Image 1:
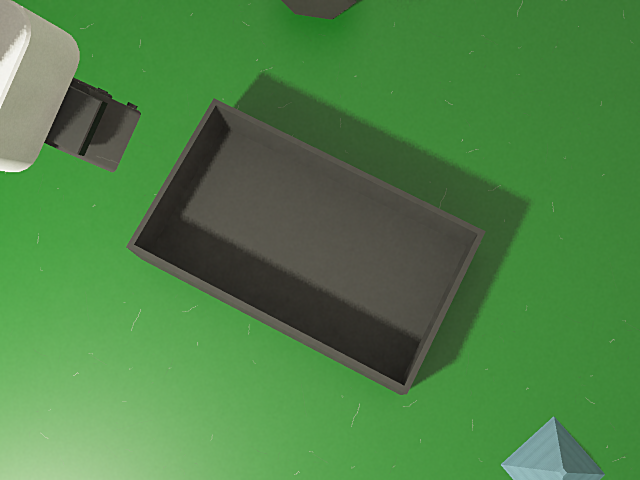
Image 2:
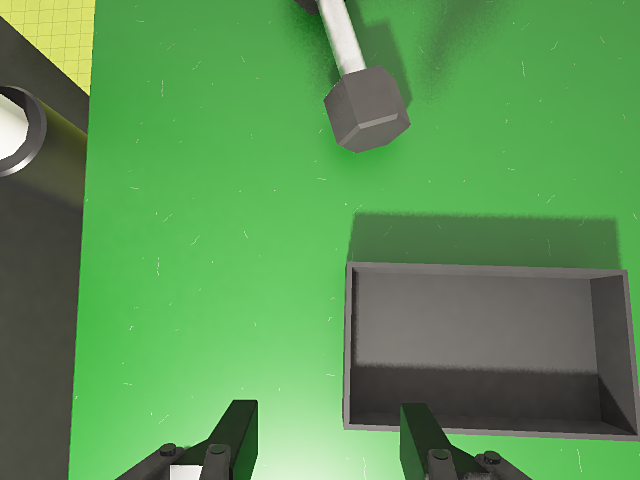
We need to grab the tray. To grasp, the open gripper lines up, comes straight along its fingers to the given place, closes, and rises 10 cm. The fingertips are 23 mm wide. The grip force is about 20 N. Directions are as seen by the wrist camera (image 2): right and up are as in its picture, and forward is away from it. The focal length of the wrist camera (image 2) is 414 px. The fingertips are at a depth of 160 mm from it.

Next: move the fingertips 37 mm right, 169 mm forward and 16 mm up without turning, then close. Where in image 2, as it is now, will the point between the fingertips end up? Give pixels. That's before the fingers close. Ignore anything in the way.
(370, 311)

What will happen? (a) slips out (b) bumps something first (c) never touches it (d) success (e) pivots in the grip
d

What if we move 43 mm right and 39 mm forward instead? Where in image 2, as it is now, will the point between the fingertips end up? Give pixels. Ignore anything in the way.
(415, 392)

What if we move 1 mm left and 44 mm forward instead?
(325, 389)
